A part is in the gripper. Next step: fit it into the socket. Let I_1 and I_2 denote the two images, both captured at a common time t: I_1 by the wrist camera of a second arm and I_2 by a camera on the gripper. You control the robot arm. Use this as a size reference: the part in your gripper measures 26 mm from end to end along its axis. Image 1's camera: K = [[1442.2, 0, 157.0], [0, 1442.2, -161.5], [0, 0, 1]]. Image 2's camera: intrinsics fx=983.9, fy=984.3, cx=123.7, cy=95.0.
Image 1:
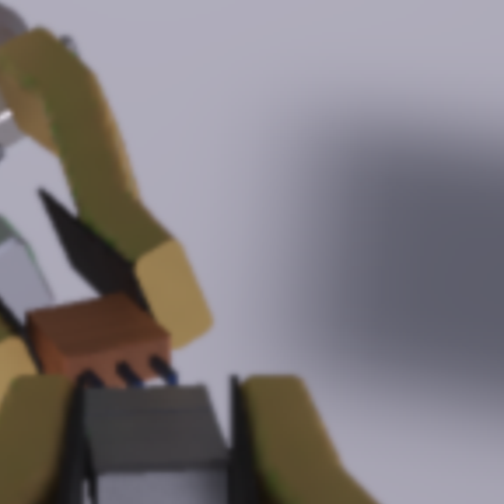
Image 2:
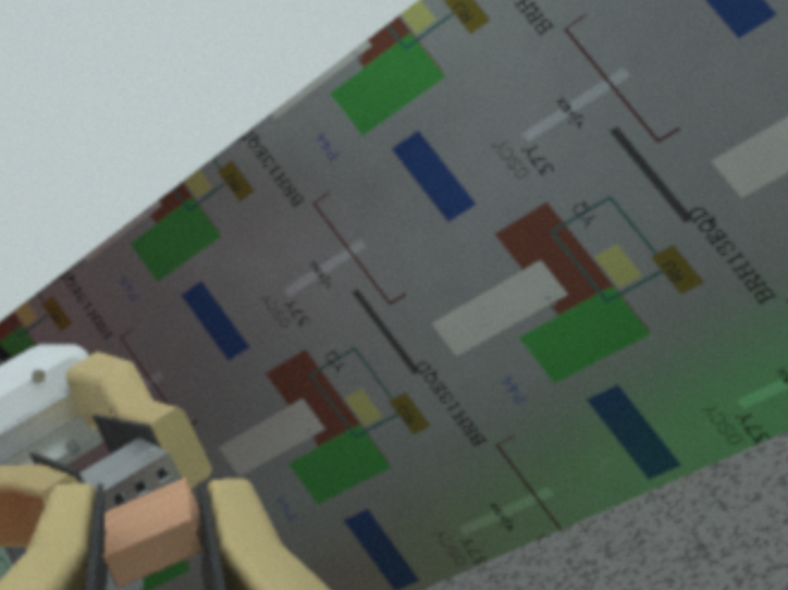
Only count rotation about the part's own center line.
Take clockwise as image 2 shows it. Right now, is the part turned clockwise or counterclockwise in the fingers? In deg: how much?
22° counterclockwise
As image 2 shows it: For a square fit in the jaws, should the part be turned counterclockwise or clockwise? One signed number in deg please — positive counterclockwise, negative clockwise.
-22
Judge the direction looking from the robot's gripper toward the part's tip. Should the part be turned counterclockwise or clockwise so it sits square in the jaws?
clockwise
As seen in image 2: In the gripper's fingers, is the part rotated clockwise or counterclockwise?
counterclockwise
